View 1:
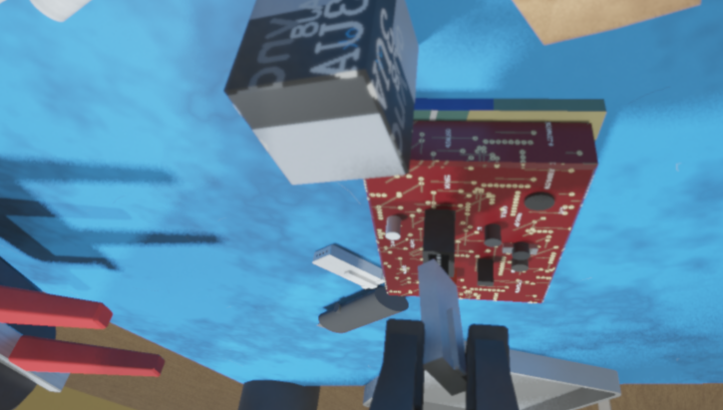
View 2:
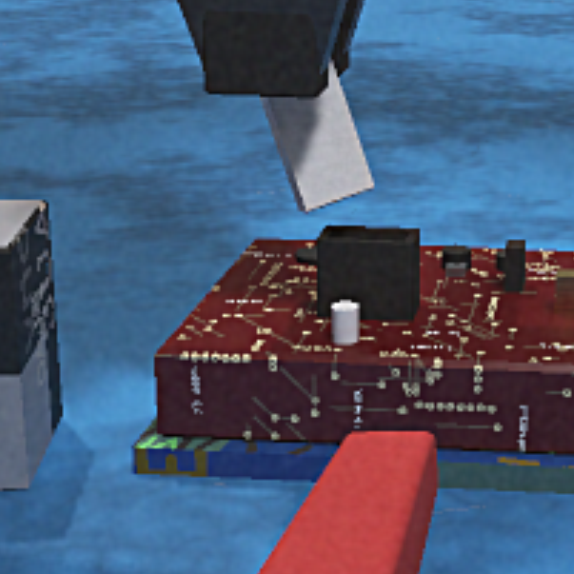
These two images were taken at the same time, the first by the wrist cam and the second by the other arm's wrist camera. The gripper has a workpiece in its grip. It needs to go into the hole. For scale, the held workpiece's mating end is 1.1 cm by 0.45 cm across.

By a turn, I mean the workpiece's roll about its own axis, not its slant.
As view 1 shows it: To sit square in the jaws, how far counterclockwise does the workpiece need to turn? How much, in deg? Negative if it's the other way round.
-30.7
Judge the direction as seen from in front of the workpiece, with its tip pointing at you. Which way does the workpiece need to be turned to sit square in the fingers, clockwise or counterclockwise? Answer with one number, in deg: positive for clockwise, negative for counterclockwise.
-30.7
